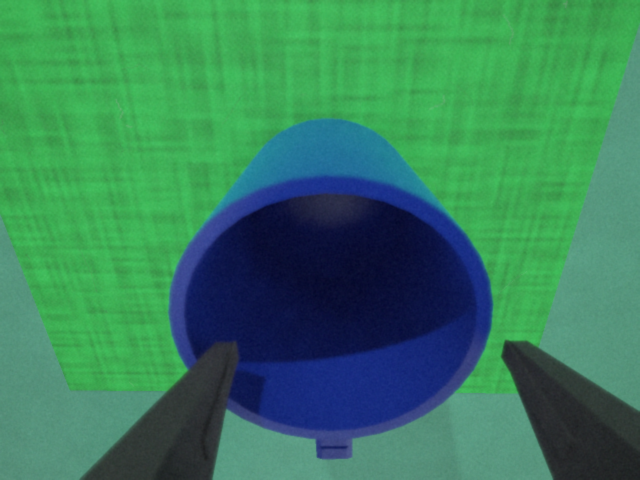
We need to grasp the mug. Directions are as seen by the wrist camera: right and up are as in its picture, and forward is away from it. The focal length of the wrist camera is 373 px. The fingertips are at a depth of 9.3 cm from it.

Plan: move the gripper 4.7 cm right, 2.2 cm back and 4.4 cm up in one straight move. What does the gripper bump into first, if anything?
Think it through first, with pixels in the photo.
Path of the gripper's tip: (369, 349) to (627, 150)
Height above the table: 7.8 cm to 7.8 cm
After 5.0 cm, a finger hits the mug at (390, 204).
Answer: The mug
